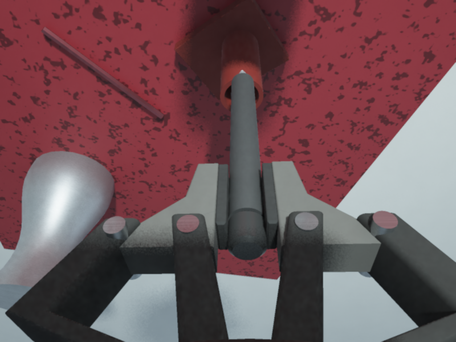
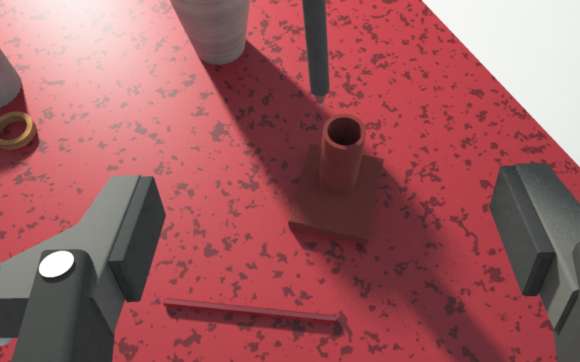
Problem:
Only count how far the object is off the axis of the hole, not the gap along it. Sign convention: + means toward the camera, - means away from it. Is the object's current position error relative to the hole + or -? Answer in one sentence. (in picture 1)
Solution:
The error is +.
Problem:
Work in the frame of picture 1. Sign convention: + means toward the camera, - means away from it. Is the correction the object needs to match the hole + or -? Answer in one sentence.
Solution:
The correction is -.
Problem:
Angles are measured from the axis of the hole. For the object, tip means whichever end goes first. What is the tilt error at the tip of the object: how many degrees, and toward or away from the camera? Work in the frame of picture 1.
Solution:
7° away from the camera
